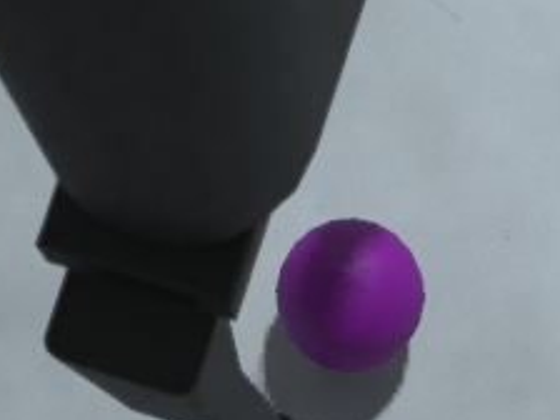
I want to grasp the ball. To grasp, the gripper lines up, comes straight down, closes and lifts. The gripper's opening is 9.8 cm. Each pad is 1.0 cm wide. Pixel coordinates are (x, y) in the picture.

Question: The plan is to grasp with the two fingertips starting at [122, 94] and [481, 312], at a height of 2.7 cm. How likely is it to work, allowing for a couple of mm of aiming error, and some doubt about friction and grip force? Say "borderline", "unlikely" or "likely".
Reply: borderline
